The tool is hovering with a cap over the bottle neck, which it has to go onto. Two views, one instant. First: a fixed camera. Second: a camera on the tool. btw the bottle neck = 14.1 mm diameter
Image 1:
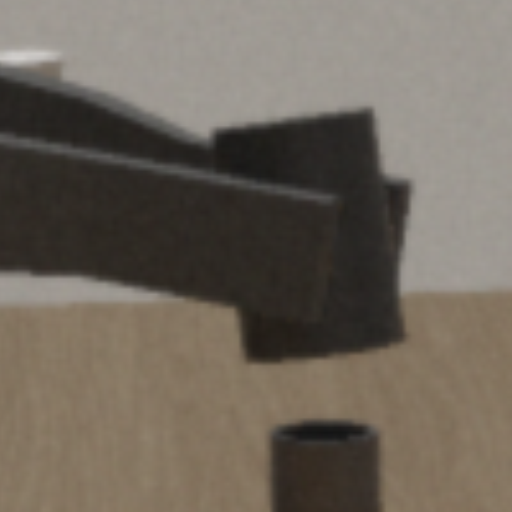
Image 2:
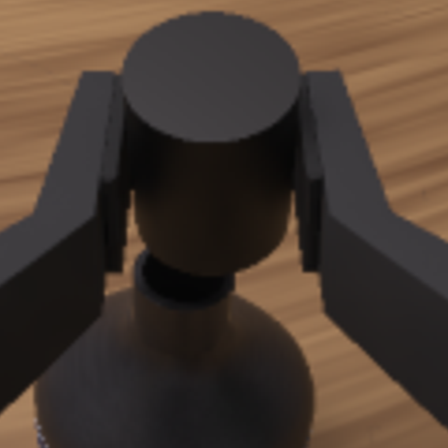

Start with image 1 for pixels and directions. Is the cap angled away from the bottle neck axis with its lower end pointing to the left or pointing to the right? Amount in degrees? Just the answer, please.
Right, 6°
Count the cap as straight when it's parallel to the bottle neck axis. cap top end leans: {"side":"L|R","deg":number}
{"side":"L","deg":6}
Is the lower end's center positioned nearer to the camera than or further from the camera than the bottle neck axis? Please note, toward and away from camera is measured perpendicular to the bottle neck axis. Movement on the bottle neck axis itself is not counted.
Nearer
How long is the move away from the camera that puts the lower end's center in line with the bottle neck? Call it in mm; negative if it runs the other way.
3.5
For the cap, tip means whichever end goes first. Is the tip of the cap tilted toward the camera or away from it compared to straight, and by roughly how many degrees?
Toward the camera, 6°
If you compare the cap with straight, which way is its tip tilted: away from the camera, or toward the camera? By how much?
Toward the camera, 6 degrees
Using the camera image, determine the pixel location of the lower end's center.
[324, 351]
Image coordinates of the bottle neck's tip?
[323, 430]
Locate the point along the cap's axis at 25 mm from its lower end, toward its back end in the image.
[296, 153]
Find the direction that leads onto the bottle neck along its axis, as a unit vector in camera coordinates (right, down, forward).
[0.05, 0.99, 0.12]
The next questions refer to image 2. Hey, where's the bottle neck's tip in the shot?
[184, 271]
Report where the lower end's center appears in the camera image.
[212, 213]
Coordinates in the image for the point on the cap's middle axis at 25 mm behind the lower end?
[211, 97]
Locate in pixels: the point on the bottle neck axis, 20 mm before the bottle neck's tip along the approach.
[191, 176]
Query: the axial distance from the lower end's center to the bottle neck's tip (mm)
10.9 mm
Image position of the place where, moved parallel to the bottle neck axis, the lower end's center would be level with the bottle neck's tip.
[207, 263]
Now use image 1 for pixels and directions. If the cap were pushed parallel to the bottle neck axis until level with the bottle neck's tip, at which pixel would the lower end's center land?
[327, 436]
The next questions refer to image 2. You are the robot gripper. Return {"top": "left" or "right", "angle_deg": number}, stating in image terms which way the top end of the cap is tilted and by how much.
{"top": "left", "angle_deg": 3}
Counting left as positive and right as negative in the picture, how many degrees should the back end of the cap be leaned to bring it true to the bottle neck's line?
-3°
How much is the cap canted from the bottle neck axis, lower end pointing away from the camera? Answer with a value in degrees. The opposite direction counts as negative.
8
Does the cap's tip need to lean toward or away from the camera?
It needs to lean toward the camera.
